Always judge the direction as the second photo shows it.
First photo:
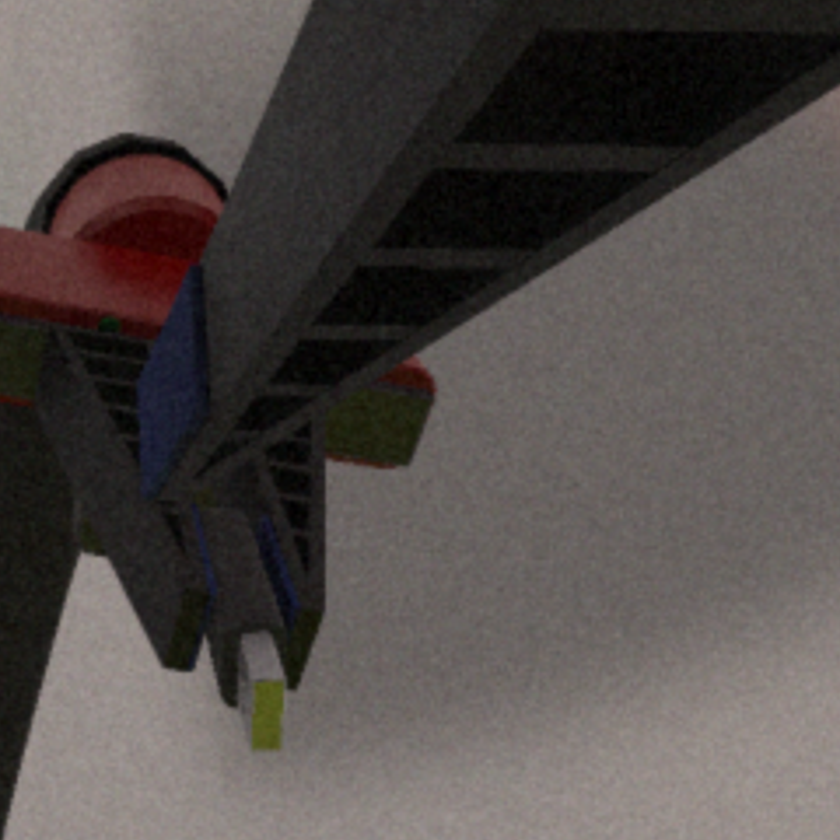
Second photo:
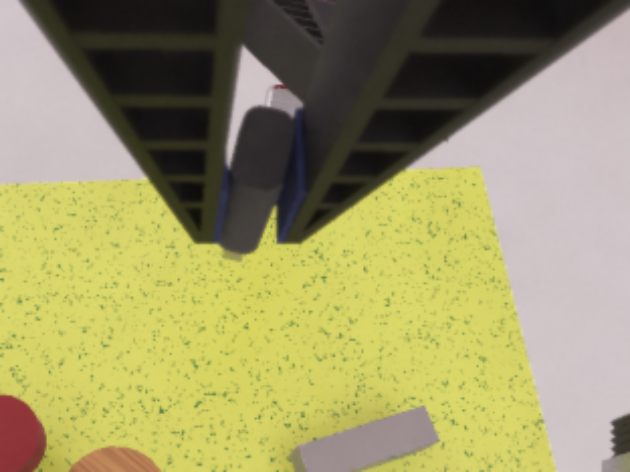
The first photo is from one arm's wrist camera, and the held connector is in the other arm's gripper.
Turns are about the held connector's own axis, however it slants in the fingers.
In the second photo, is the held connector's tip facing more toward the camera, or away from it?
away
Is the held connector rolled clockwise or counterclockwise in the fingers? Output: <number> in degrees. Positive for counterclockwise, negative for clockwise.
-14
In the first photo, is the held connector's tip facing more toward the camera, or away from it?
toward
